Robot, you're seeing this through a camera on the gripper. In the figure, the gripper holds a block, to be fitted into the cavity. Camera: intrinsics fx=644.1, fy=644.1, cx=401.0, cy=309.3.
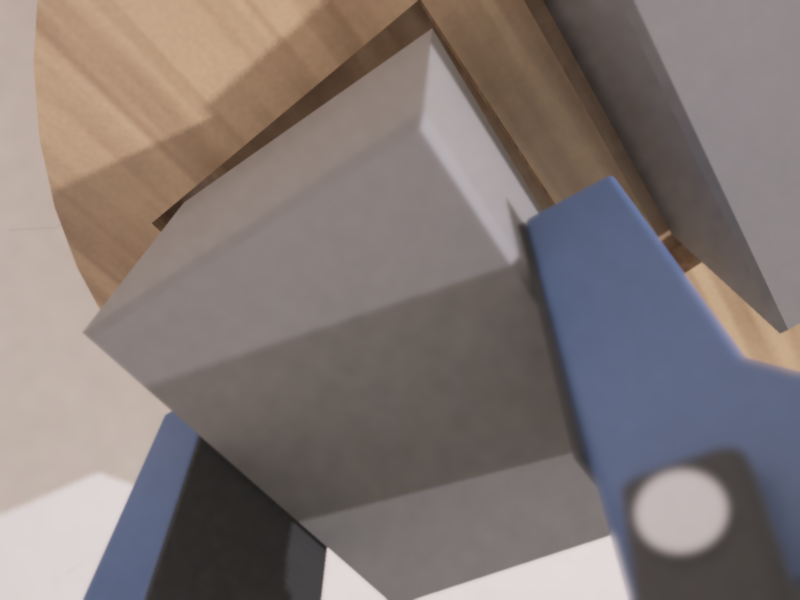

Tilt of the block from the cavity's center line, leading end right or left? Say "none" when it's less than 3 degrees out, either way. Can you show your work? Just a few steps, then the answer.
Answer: Leading end at (416, 275)
30 mm back along its center line: (405, 413)
If it were straight, that would be at (456, 406)
The difference has a component of 50.7 px left
At about 8.73 px/mm, that's 50.7 / 8.73 = 5.8 mm
Its rear end leans asin(5.8 / 30) = 11° that way, so its leading end points right
Final answer: right
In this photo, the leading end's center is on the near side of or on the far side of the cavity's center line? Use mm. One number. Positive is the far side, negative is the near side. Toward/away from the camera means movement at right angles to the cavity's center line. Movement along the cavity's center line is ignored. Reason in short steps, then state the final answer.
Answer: Leading end at (416, 275), cavity at (411, 271)
Gap along the axis ≈ 6.0 mm
Pushed straight in, it lands at (410, 257)
Its miss has a component of 13.7 px to the near side
Scale that way ≈ 5.36 px/mm
Offset = 13.7 / 5.36 = 2.6 mm
Final answer: -2.6
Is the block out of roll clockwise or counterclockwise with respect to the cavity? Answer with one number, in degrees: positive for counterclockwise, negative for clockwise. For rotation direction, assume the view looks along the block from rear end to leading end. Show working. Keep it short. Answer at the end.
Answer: Across its leading end, its midline runs from (313, 331) to (535, 211)
Matched to the cavity, that would run from (316, 335) to (533, 206)
So it's rolled about 2° clockwise
Final answer: -2
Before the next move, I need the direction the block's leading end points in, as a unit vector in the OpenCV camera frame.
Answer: [0.06, -0.57, 0.82]
